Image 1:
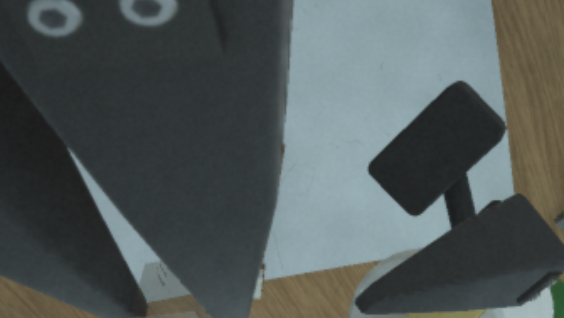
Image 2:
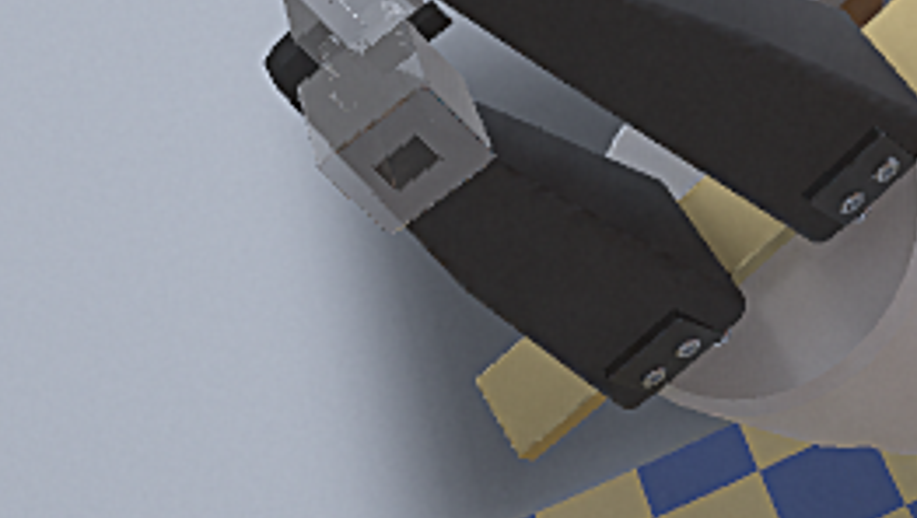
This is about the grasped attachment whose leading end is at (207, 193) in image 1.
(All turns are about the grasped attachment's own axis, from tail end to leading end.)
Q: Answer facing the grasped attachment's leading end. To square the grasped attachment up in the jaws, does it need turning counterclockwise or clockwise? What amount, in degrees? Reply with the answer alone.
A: Counterclockwise, 8 deg
